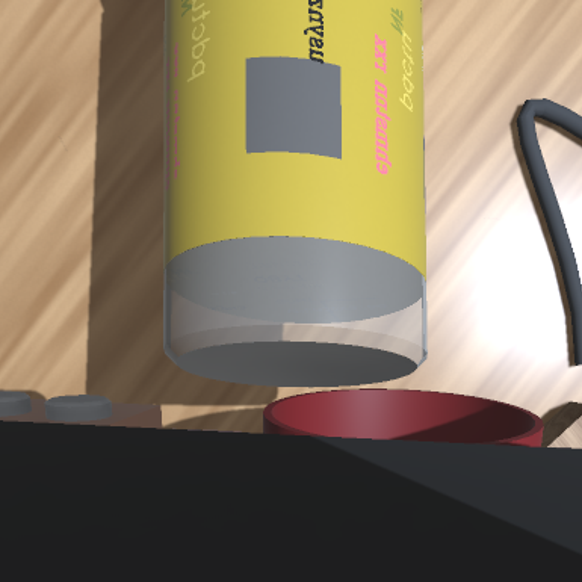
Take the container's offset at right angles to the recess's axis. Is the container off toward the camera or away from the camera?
away from the camera
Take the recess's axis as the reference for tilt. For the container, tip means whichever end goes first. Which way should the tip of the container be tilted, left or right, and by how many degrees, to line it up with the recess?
Left, 2 degrees
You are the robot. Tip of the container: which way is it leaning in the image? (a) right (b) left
a
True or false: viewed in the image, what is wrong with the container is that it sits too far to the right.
False
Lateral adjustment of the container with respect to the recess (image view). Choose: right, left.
Right
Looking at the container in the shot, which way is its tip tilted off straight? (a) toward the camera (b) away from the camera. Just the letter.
a
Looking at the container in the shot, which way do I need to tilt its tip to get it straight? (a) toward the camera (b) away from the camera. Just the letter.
b
